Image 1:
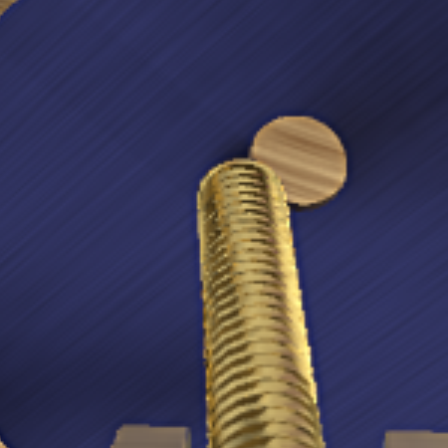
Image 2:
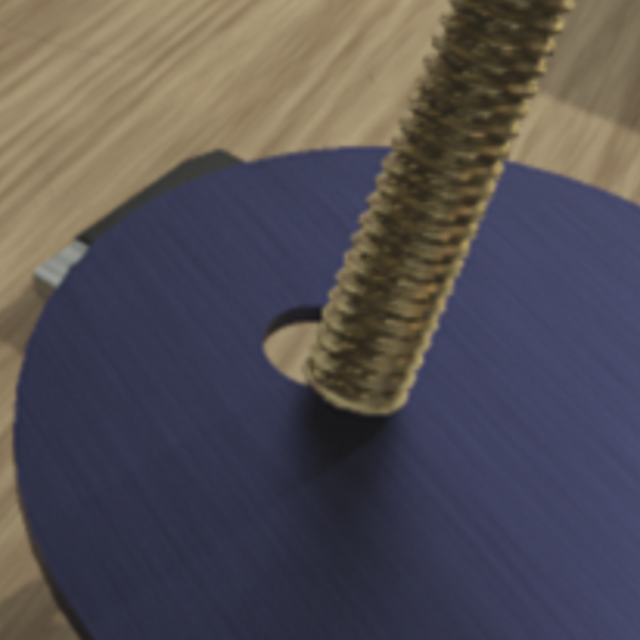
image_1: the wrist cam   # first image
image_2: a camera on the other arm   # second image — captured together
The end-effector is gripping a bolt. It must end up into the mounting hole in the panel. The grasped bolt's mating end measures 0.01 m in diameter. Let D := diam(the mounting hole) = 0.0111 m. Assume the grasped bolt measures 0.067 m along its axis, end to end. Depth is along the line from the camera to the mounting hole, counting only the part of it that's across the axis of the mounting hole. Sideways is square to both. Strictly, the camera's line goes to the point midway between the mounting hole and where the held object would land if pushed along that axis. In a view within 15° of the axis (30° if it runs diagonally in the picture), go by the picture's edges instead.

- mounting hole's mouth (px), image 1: [297, 164]
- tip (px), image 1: [241, 195]
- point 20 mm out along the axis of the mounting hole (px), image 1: [264, 229]
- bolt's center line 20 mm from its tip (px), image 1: [251, 293]
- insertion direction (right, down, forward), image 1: [0.14, -0.45, 0.88]
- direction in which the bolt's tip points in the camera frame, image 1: [-0.10, -0.59, 0.80]
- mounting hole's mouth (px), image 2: [321, 345]
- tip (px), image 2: [352, 386]
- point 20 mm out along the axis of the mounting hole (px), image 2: [354, 176]
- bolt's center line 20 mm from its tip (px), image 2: [430, 194]
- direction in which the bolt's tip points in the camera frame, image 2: [-0.34, 0.88, 0.34]
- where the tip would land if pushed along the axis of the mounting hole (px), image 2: [349, 397]
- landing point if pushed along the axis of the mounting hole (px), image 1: [243, 190]
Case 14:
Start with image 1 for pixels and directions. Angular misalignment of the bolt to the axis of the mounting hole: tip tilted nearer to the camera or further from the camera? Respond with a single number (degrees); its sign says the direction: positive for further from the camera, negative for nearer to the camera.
-2
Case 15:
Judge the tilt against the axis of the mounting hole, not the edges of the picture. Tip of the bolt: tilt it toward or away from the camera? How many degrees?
Away, 2°
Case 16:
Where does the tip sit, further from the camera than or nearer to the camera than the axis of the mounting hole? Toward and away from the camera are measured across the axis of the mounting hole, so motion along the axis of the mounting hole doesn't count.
further
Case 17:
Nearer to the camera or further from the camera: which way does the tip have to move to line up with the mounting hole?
nearer
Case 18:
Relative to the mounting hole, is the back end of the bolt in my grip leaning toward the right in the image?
Yes
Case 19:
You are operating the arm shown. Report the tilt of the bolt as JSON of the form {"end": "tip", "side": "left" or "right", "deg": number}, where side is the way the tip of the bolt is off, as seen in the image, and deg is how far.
{"end": "tip", "side": "left", "deg": 17}
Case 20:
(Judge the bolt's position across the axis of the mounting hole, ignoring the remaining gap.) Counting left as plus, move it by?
-3.8 mm
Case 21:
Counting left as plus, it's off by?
3.8 mm
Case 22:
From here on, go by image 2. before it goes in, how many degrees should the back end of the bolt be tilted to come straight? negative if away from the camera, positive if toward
+14°
